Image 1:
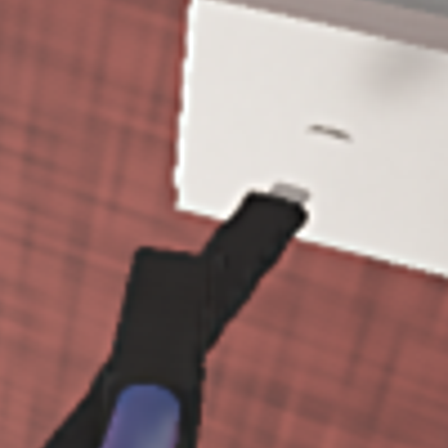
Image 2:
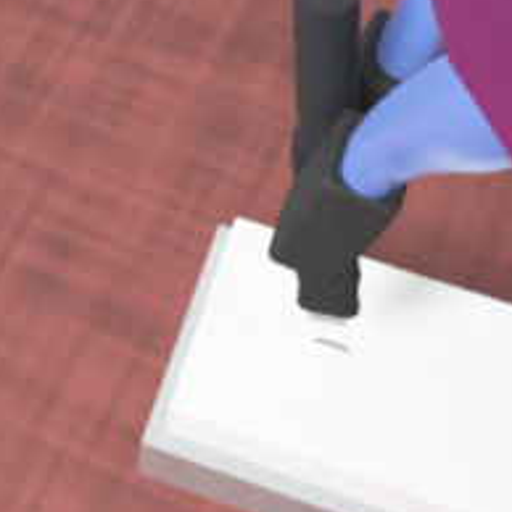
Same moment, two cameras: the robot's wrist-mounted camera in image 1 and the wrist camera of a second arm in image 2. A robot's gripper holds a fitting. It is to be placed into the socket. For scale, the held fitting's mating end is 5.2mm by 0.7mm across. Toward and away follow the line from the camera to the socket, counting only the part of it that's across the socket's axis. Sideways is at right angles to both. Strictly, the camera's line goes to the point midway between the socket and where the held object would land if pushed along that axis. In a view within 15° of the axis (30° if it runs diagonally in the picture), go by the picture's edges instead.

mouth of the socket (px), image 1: (329, 132)
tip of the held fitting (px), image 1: (292, 187)
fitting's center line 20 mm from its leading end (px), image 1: (221, 277)
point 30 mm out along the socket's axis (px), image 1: (264, 273)
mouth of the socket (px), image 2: (334, 343)
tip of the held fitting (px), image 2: (328, 321)
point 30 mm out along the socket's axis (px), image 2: (369, 240)
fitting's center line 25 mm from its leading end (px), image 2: (327, 221)
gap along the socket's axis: 10.2 mm
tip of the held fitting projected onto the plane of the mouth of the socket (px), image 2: (317, 353)
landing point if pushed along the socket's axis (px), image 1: (313, 143)
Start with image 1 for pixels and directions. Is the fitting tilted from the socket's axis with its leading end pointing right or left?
right
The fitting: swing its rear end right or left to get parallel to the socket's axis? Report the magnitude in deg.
8.2 degrees right
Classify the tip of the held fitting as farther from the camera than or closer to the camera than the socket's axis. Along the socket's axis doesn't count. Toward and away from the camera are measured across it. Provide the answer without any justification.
farther
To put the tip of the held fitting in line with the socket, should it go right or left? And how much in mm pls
1.2 mm right
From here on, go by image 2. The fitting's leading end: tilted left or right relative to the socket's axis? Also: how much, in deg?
8.4 degrees right
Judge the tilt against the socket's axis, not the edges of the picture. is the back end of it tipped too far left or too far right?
left
